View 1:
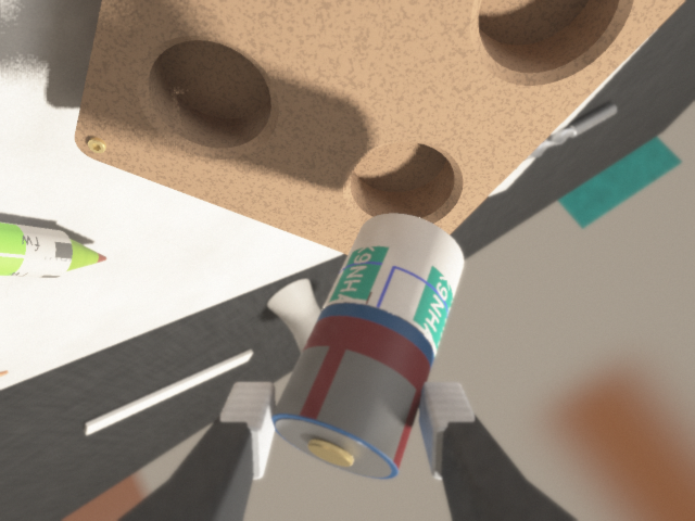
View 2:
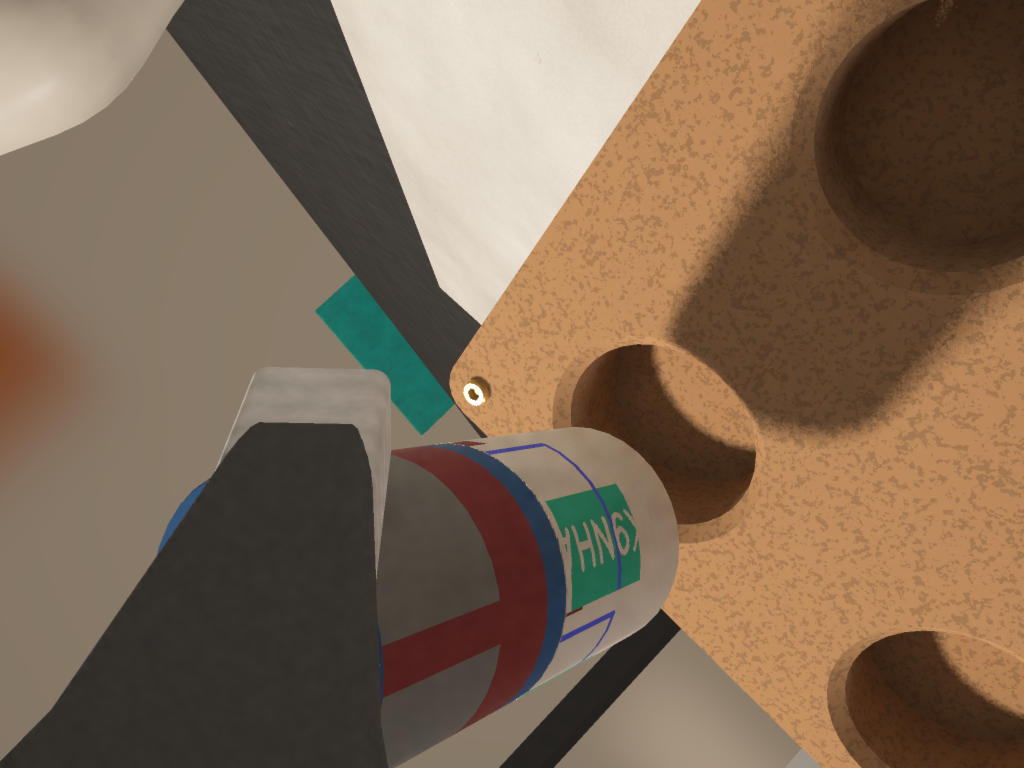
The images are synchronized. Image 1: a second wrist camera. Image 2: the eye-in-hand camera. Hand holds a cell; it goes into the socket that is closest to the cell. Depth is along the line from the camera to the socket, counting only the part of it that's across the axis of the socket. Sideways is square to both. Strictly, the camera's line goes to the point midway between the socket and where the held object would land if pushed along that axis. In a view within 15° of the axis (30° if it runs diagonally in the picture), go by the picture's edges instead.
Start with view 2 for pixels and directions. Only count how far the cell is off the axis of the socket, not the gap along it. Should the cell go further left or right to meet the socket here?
left

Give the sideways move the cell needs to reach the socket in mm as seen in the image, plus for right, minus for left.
-1.2 mm

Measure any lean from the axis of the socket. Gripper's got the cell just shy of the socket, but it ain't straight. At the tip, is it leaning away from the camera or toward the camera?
Away

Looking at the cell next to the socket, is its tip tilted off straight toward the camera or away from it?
Its tip is tilted off away from the camera.

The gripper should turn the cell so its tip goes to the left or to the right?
So the tip goes to the left.
